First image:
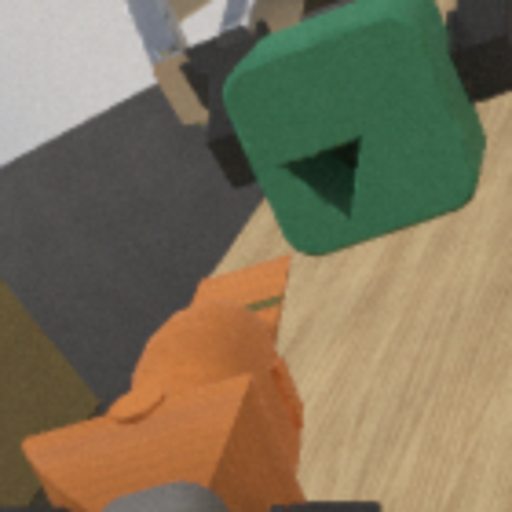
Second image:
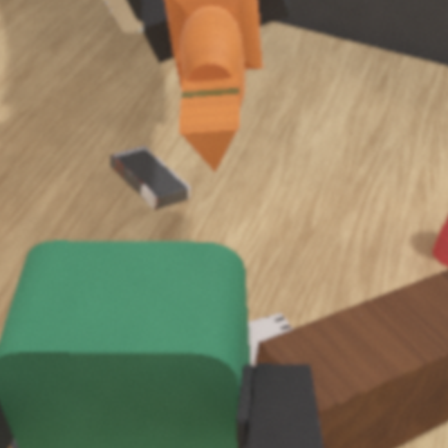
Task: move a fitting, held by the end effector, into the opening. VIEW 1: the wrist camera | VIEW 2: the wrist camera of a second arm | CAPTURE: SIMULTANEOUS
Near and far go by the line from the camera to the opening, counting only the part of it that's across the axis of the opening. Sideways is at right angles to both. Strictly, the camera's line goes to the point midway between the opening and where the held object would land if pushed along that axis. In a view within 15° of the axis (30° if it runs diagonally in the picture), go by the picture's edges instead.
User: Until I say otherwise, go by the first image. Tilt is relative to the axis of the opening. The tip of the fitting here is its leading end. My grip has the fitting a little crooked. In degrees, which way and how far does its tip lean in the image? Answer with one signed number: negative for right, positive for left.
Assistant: 5°

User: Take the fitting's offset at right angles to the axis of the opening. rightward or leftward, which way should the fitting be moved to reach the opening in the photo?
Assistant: rightward

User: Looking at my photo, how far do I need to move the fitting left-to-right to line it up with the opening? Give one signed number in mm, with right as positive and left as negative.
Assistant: +1.6 mm
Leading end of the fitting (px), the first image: (257, 290)
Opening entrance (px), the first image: (330, 175)
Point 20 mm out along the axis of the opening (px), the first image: (311, 213)
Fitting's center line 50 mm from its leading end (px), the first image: (201, 477)
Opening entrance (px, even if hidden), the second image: (179, 329)
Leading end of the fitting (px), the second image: (211, 145)
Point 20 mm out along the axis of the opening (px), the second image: (190, 252)
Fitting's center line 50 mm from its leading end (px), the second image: (214, 39)
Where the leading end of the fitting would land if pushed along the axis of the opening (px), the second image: (187, 326)
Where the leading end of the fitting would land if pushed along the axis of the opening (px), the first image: (321, 174)

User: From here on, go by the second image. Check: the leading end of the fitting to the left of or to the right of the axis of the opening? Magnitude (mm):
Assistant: Right, 1.3 mm

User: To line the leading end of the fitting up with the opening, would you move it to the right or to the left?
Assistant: Left
